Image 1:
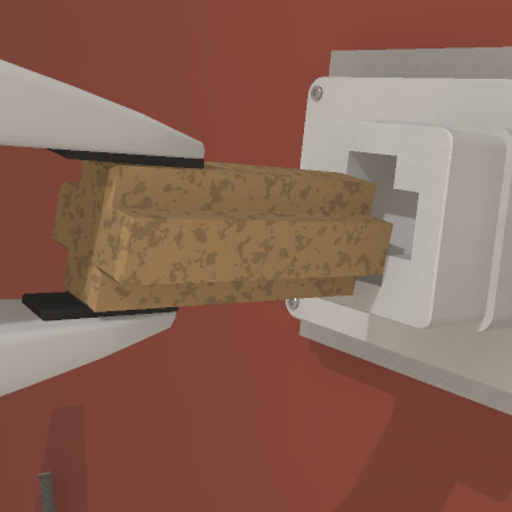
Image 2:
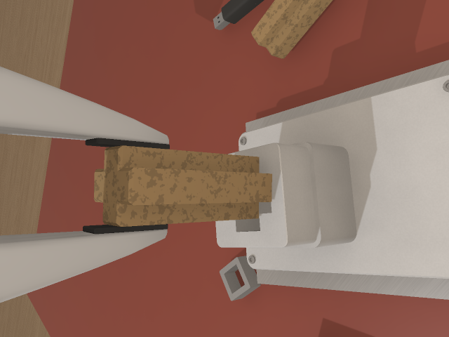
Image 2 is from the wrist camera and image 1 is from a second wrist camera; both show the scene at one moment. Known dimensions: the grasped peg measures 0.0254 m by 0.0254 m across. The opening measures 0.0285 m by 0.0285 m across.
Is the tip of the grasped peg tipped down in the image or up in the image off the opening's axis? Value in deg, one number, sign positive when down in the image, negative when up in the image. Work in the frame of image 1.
0
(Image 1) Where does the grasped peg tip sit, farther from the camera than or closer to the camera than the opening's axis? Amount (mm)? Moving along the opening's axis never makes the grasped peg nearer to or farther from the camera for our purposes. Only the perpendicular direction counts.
4.4 mm farther
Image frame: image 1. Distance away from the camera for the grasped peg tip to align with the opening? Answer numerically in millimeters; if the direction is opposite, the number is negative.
-4.4
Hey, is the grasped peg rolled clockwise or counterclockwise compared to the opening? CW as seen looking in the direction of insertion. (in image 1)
Clockwise
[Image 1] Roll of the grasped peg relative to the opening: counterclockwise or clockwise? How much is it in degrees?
7° clockwise
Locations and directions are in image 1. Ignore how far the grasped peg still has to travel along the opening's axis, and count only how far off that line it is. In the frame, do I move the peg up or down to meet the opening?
up
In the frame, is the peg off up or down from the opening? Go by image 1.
down
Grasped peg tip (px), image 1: (349, 233)
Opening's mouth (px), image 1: (364, 216)
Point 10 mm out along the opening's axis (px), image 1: (333, 216)
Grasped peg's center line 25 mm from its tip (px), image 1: (265, 232)
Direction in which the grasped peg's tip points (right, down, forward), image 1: [0.74, 0.04, 0.67]
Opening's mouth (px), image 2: (245, 198)
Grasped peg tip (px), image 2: (250, 187)
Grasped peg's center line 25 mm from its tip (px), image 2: (205, 186)
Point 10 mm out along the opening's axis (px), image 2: (228, 198)
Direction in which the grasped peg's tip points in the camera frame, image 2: [0.74, 0.04, 0.67]
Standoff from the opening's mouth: 0.2 mm
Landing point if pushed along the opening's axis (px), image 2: (251, 187)
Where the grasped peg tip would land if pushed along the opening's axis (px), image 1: (350, 233)
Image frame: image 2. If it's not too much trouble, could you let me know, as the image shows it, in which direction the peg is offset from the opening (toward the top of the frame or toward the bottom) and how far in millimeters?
Toward the top of the frame, 4.6 mm
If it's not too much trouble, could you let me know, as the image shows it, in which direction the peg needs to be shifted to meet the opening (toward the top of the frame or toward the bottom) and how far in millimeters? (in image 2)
Toward the bottom of the frame, 4.6 mm
